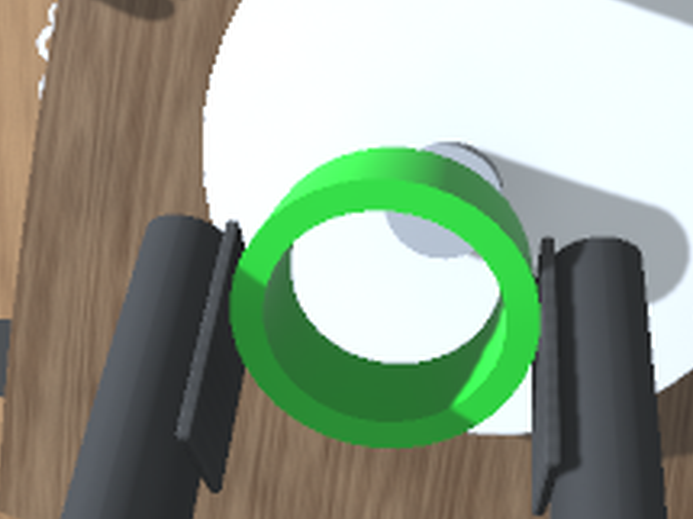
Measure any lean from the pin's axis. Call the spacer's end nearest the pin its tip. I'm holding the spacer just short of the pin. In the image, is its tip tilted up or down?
Up
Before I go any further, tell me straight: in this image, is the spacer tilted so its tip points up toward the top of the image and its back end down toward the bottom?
Yes
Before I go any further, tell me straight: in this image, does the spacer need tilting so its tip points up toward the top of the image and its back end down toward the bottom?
No
